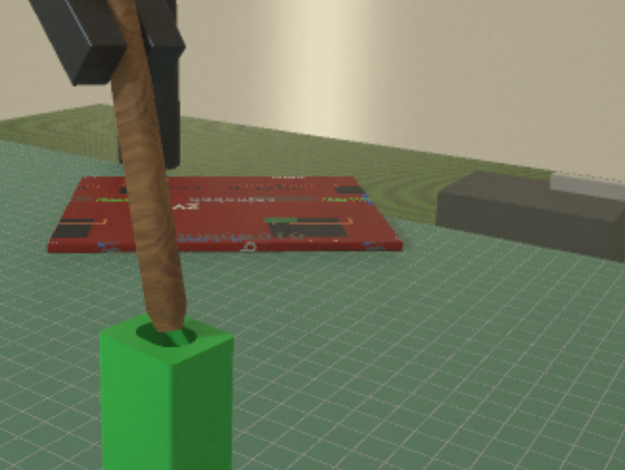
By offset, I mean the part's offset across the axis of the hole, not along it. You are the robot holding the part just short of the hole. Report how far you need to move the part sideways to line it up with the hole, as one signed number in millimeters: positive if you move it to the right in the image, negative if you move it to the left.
-1 mm
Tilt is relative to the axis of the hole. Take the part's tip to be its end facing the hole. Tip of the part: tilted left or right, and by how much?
Right by 8.8°
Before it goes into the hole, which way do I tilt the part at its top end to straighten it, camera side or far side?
Camera side
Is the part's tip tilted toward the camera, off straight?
Yes.
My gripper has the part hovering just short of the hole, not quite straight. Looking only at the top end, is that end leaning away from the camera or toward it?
Away from the camera.
